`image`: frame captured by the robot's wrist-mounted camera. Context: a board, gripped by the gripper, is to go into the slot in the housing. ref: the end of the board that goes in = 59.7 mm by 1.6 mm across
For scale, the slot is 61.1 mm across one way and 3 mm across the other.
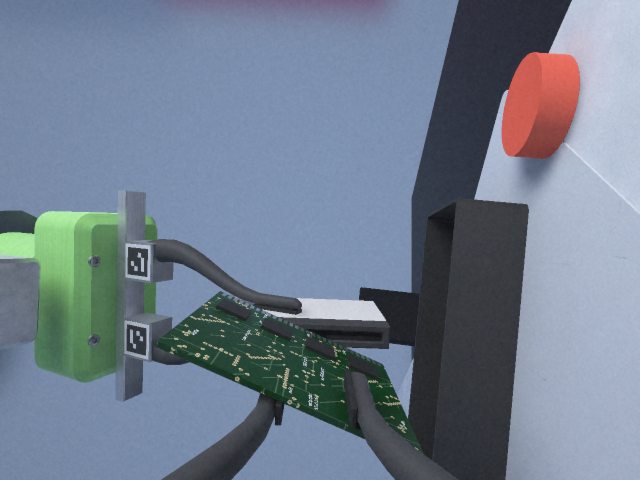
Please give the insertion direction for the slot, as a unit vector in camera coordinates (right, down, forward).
[-0.01, -0.06, 1.00]
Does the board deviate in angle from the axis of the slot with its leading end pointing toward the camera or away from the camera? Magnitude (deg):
0°
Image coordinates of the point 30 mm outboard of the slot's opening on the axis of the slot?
(285,367)
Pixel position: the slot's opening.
(291,334)
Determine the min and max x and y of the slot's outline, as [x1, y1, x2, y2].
[200, 326, 382, 342]
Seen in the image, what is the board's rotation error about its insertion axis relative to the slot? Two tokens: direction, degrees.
clockwise 22
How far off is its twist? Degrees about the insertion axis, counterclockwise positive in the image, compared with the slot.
-22
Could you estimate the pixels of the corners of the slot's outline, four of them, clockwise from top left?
(200,326), (382,333), (382,342), (200,335)
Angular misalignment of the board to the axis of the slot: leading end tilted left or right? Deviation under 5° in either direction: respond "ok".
ok
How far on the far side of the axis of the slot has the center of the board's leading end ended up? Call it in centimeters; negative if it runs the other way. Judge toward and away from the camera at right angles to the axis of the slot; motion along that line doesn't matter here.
-0.2
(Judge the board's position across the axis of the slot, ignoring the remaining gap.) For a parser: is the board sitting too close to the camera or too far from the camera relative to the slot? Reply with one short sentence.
It is too close to the camera.
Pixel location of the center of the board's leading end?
(301,329)
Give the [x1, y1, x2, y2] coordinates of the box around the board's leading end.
[221, 292, 380, 366]
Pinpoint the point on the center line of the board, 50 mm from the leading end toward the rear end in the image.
(292,396)
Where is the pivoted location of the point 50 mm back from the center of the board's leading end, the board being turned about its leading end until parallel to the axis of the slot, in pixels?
(292,396)
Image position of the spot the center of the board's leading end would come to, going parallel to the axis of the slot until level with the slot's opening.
(301,329)
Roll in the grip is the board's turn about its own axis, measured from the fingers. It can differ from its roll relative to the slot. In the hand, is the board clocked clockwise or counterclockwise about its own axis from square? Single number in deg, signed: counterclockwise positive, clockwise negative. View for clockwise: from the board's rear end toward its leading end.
-22
